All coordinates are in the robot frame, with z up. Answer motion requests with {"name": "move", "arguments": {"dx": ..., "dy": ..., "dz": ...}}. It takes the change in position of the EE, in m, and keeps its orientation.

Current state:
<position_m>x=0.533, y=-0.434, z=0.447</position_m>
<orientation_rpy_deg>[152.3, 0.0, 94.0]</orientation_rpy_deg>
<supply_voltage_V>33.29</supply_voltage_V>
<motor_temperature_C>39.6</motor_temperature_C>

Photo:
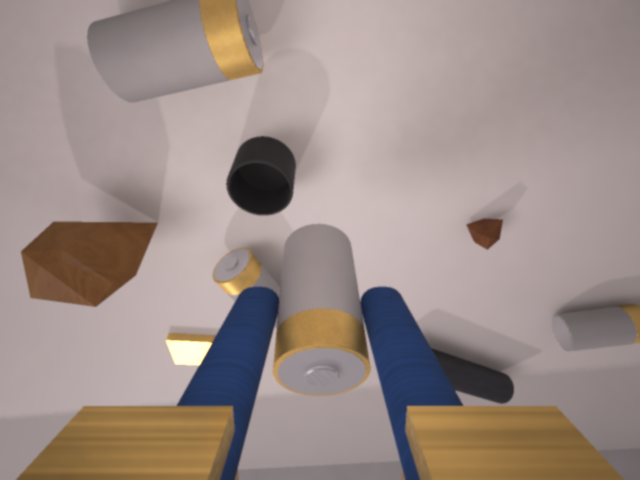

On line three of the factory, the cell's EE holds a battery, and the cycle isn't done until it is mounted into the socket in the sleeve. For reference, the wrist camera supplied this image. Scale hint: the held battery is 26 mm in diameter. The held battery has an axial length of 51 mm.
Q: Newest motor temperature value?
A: 39.6 C
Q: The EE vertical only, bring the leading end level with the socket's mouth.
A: {"name": "move", "arguments": {"dx": 0.000, "dy": 0.000, "dz": -0.030}}
